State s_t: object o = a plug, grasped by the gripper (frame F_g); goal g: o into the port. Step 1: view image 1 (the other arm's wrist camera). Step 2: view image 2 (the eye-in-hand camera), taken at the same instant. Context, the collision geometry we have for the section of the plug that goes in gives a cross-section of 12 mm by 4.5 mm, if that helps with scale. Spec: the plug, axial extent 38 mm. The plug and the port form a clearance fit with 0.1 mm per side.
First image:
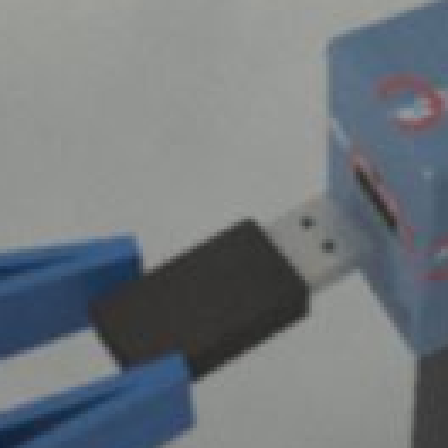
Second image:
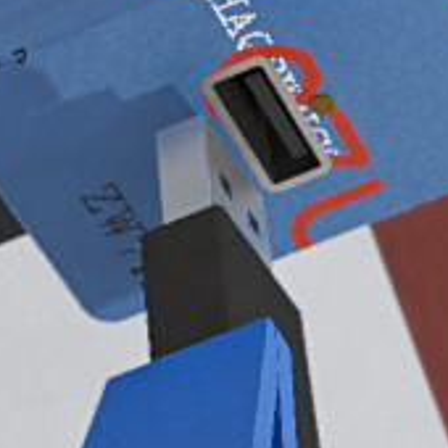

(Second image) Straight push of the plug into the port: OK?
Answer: Not yet. Tilt the plug's back end 3.7 degrees left and 7.3 degrees closer to the camera, pivoting on its tip. Shift the plug 5 mm right and 1 mm closer to the camera. Then guide it straight in.
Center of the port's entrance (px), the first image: (376, 200)
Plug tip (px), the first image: (349, 225)
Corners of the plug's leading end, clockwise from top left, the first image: (326, 190), (374, 243), (373, 262), (326, 208)
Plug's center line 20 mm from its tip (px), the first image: (233, 291)
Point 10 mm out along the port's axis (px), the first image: (314, 225)
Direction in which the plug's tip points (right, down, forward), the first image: [0.81, -0.41, 0.42]
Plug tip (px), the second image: (209, 165)
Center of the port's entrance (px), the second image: (267, 125)
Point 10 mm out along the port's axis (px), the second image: (271, 199)
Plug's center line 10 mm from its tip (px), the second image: (219, 253)
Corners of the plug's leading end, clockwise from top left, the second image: (153, 131), (201, 111), (264, 198), (217, 217)
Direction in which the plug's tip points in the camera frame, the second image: [-0.11, -0.66, 0.74]
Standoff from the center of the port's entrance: 4 mm
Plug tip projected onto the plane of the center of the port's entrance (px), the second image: (209, 138)
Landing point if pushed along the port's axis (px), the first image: (372, 216)
